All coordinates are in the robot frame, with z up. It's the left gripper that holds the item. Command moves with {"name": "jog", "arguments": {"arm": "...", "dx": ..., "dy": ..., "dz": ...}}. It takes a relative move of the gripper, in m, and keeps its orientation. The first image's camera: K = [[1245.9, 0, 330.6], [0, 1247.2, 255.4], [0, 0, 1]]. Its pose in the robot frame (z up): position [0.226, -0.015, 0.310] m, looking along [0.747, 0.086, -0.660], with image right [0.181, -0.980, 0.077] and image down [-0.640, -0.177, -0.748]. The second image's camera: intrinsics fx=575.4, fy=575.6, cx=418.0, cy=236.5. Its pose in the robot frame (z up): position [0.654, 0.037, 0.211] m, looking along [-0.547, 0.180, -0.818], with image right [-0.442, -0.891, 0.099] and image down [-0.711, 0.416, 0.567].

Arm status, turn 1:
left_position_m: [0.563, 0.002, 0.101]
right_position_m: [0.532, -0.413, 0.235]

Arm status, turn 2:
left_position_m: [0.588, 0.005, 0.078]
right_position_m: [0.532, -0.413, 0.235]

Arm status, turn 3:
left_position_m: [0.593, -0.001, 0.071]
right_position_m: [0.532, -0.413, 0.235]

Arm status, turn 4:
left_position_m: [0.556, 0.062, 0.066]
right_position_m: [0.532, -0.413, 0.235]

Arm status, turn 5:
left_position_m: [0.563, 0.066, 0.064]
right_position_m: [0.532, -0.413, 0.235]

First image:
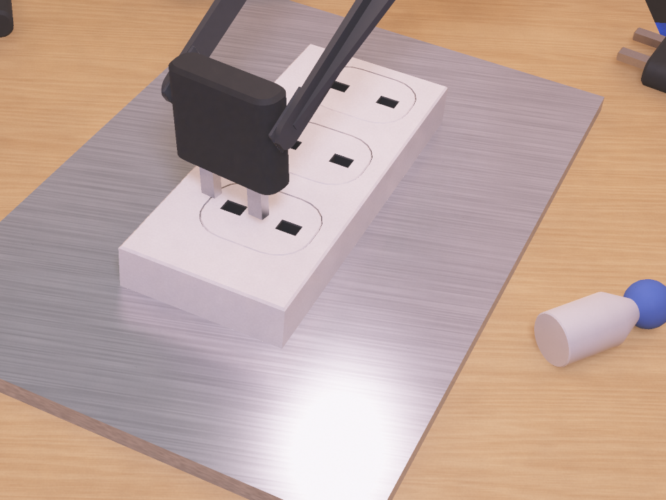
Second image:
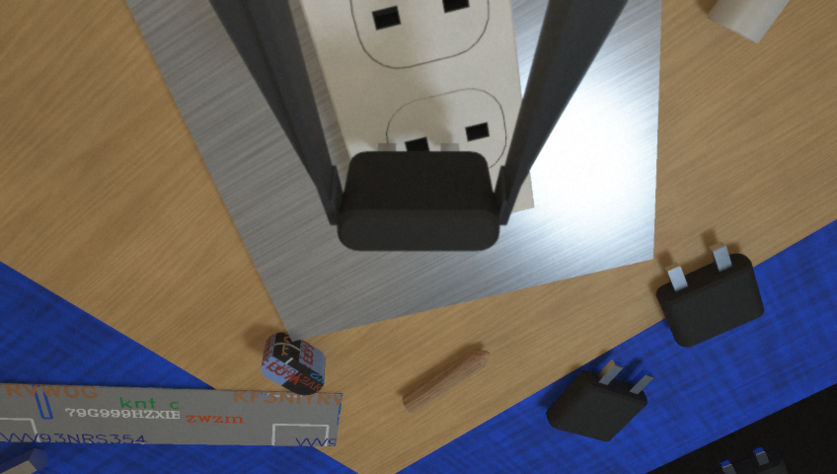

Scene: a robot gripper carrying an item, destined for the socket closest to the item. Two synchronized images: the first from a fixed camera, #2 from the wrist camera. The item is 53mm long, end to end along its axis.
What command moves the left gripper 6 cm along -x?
{"name": "jog", "arguments": {"arm": "left", "dx": -0.060, "dy": 0.000, "dz": 0.000}}
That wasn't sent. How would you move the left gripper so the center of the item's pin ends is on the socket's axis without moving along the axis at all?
{"name": "jog", "arguments": {"arm": "left", "dx": -0.003, "dy": -0.010, "dz": 0.000}}
